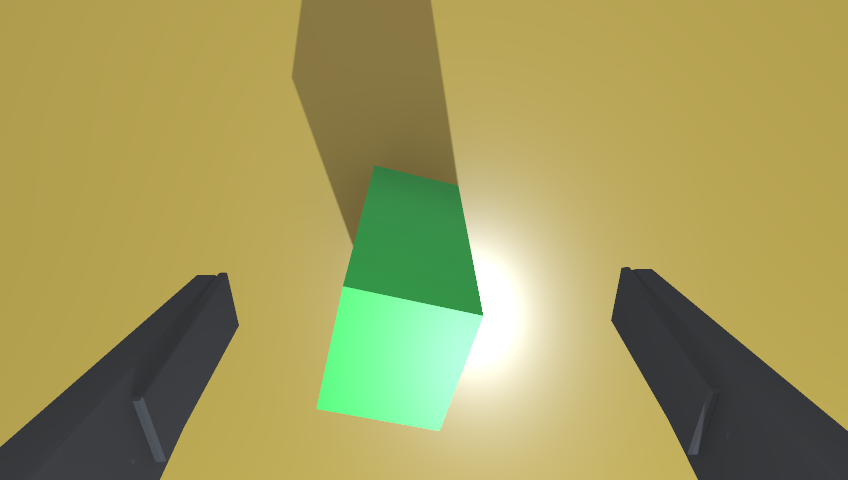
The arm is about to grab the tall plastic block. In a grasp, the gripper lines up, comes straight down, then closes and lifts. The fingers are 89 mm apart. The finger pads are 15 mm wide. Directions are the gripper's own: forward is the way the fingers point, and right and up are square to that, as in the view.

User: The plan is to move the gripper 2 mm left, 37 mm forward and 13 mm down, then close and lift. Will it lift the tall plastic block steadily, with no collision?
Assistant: Yes

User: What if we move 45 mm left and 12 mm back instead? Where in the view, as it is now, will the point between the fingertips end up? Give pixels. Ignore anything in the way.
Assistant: [212, 330]

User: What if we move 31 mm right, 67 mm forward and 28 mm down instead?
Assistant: [505, 258]
